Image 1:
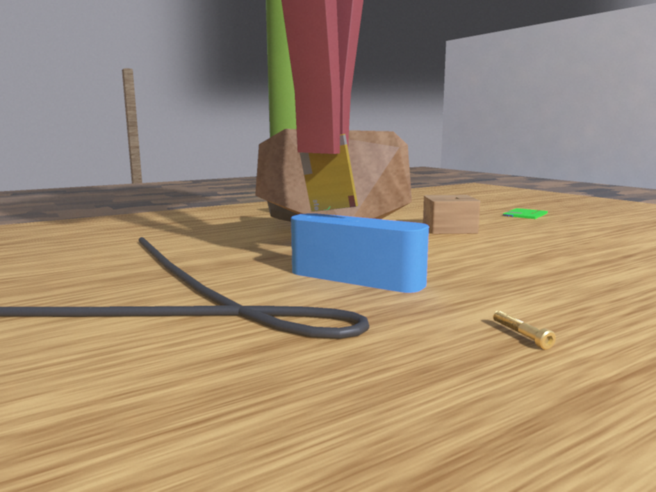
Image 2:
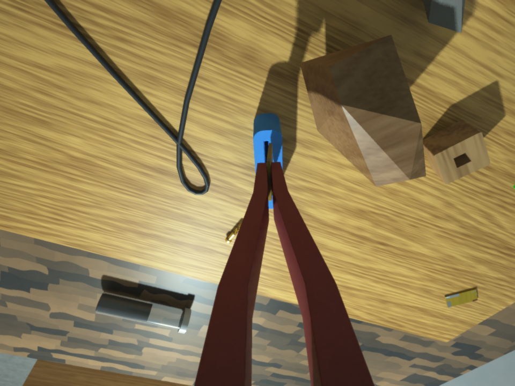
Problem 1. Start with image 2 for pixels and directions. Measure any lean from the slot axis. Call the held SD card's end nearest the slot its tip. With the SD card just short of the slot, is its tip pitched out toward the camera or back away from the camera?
Back away from the camera
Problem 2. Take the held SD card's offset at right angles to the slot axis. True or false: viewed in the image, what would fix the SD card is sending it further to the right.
False
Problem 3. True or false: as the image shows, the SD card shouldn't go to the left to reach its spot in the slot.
False
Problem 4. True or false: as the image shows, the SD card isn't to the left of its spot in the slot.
True
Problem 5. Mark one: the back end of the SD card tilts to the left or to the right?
left
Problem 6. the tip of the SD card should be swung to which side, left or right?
left
